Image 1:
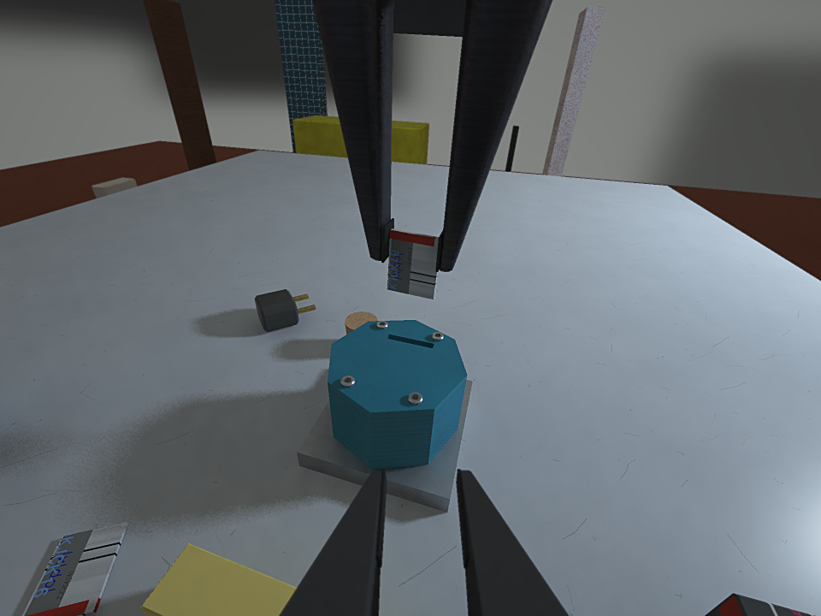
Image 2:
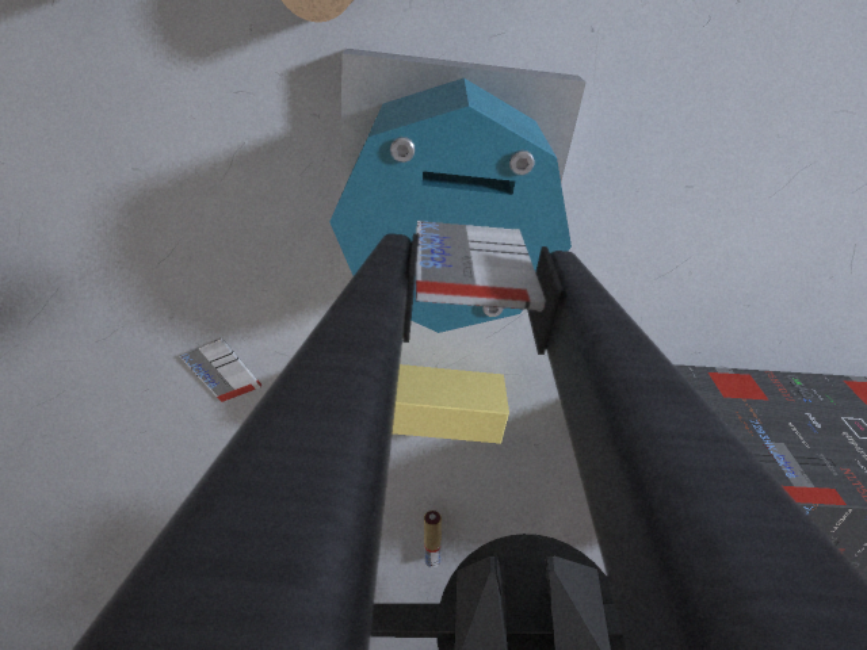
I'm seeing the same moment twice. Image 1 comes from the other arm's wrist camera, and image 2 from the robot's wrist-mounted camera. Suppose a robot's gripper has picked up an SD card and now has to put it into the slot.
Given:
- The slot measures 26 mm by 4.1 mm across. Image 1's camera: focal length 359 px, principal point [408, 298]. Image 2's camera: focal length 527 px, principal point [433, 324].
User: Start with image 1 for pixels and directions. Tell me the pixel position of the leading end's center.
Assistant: [410, 293]

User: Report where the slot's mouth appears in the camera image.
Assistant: [410, 341]

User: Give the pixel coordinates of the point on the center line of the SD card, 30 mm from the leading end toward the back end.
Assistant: [415, 237]

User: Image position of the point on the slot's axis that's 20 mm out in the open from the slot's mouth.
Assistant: [412, 310]

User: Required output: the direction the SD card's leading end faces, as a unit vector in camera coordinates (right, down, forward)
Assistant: [-0.08, 0.84, 0.53]

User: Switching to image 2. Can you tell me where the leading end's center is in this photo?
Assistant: [468, 229]

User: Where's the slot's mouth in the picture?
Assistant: [468, 183]

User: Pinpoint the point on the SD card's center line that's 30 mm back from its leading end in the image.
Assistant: [480, 296]

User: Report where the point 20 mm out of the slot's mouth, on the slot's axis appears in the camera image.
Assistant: [471, 211]

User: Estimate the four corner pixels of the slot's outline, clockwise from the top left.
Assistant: [423, 171], [515, 181], [512, 195], [421, 185]

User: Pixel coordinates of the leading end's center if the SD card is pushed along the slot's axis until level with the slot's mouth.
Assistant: [464, 184]

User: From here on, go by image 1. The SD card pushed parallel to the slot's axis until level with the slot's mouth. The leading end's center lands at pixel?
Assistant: [408, 341]

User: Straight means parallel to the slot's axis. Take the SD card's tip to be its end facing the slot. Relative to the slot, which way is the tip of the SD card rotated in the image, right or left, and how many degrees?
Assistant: Left, 2.0 degrees

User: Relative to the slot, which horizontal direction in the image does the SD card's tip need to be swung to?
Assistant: Right

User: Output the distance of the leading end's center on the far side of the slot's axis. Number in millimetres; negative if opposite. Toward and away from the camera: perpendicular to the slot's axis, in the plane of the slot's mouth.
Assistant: 0
